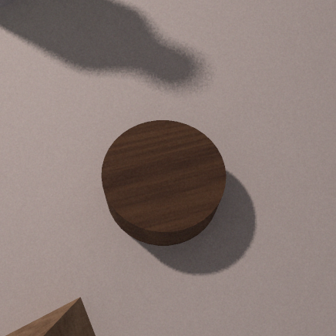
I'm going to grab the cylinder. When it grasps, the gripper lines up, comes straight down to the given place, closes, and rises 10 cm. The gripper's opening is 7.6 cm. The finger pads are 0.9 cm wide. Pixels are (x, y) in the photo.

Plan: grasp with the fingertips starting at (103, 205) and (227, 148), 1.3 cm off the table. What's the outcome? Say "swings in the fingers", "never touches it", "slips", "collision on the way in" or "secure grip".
secure grip
